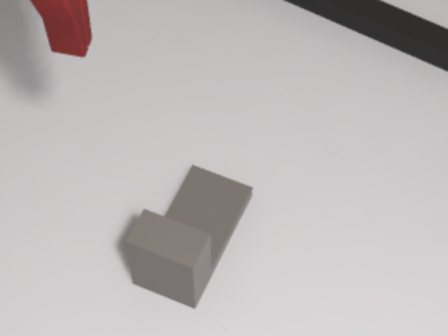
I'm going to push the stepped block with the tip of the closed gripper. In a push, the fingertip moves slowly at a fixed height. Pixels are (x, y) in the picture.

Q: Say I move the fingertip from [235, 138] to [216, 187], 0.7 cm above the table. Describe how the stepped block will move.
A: It slides along with almost no turn.
